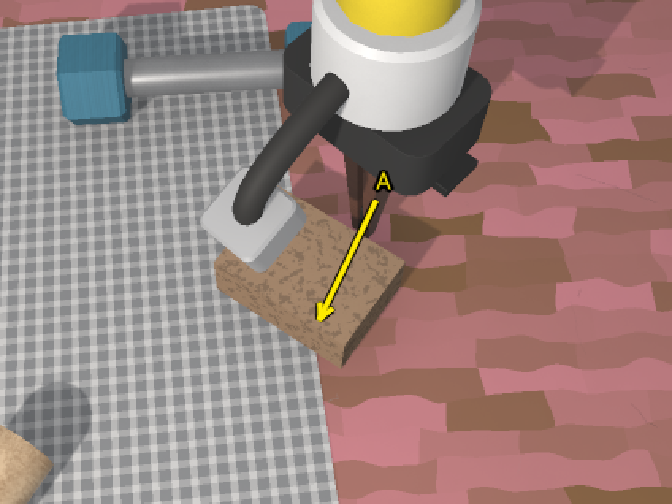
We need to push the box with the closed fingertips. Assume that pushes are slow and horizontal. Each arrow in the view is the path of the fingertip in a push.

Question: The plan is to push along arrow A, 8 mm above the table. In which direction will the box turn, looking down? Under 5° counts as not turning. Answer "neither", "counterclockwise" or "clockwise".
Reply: clockwise
